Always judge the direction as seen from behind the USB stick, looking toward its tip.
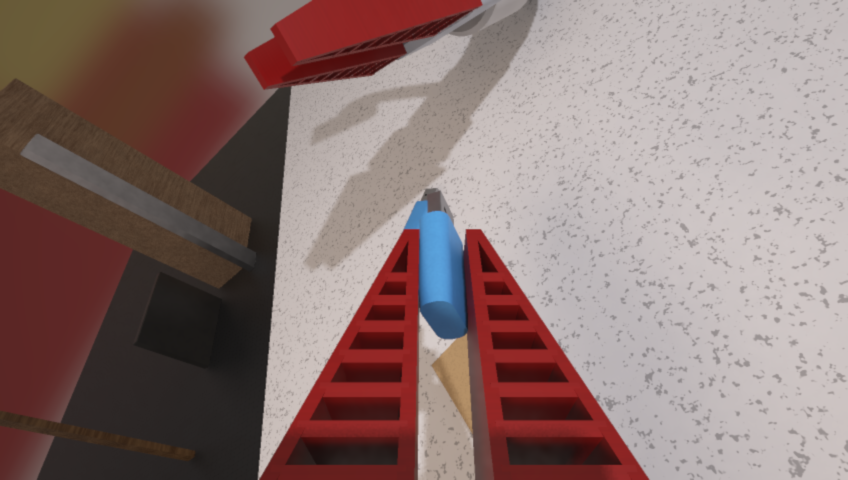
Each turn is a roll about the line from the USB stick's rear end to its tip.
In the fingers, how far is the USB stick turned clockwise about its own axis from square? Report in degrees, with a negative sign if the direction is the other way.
-22

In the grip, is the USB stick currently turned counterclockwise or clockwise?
counterclockwise
